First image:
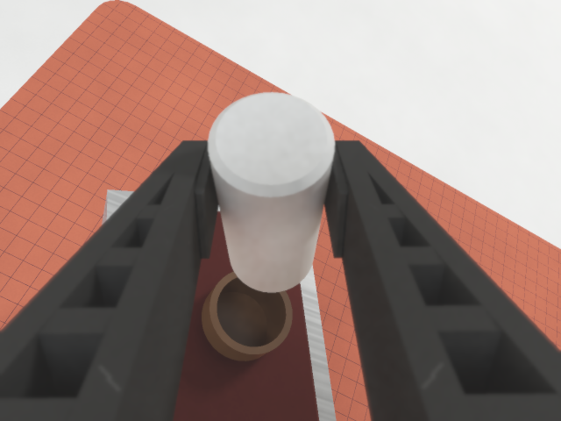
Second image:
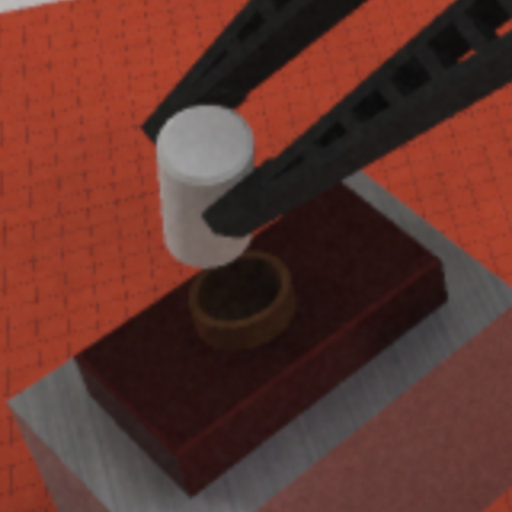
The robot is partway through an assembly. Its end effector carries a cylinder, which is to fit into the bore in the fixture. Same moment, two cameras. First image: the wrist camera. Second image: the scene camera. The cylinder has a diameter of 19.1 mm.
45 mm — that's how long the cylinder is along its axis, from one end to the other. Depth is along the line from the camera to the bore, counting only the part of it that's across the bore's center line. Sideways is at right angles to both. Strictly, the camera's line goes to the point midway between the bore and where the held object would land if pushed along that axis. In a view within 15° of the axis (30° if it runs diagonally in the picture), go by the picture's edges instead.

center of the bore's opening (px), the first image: (252, 310)
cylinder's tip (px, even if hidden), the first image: (271, 253)
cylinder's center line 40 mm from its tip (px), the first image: (271, 155)
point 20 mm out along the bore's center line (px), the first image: (278, 287)
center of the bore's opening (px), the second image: (239, 288)
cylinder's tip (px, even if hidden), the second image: (209, 231)
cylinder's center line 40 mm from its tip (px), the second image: (205, 153)
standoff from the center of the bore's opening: 29 mm
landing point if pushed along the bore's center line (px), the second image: (232, 310)
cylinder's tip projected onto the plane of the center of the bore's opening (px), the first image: (234, 292)

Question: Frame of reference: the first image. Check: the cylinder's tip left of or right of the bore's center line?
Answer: left

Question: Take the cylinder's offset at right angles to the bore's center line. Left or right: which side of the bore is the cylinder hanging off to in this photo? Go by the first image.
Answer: left

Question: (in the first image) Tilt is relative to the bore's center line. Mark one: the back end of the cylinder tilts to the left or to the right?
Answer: left

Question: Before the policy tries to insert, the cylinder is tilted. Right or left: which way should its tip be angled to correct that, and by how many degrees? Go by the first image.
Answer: Left, 20 degrees

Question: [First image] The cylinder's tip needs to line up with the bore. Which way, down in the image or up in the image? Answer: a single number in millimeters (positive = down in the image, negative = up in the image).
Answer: 4

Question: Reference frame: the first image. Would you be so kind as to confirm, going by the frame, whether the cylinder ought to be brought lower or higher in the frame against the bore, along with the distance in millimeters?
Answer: Lower, 4 mm
